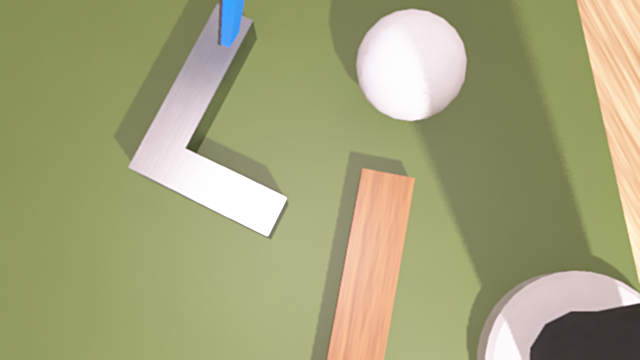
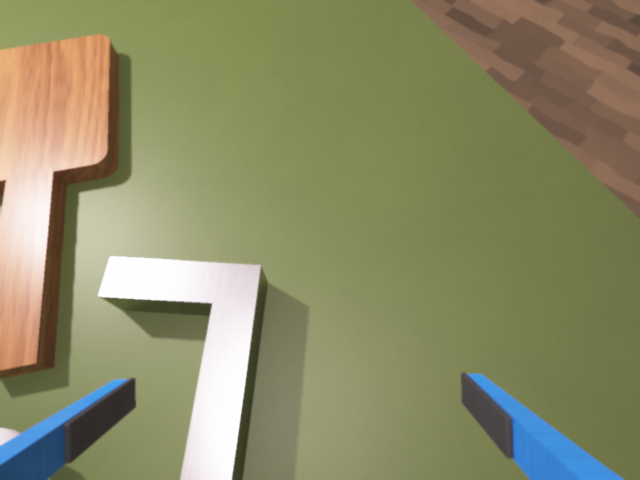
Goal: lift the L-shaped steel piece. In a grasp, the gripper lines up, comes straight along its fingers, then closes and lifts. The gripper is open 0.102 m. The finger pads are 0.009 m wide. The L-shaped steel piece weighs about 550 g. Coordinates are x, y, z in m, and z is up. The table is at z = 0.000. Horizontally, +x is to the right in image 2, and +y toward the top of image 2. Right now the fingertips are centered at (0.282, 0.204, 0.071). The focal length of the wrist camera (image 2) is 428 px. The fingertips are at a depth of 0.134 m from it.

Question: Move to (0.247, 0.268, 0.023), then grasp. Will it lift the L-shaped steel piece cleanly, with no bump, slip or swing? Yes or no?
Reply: No

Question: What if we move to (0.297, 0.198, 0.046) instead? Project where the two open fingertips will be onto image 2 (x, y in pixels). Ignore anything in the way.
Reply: (202, 415) and (485, 412)

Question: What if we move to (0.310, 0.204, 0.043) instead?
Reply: (241, 399) and (516, 395)
